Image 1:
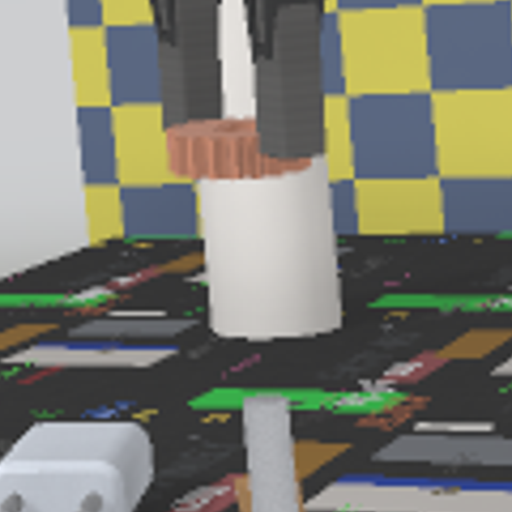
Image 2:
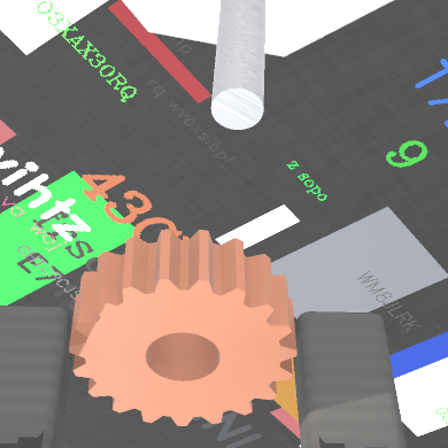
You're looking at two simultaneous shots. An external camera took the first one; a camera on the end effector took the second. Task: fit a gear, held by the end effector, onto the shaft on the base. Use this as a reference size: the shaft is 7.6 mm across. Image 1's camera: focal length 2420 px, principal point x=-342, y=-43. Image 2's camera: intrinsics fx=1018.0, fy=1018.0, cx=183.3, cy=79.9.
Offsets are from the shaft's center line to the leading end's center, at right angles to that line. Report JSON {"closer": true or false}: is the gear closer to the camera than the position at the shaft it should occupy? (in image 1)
{"closer": false}

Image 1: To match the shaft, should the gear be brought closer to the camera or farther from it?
Closer

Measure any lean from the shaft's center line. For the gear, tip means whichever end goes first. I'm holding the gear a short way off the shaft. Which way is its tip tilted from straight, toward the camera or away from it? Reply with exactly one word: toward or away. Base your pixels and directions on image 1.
away

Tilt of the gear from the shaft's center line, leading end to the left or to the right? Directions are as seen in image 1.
left
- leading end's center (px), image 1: x=239, y=168
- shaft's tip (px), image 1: x=264, y=399
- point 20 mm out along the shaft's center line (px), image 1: x=253, y=283
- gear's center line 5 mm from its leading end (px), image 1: x=237, y=139
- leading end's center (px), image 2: x=183, y=306
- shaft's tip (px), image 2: x=237, y=109
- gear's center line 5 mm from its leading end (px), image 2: x=183, y=341
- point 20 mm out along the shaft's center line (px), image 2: x=231, y=204
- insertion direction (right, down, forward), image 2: [0.08, -0.59, 0.80]
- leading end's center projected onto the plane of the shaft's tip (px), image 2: x=204, y=96
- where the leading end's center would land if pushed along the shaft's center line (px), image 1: x=261, y=393
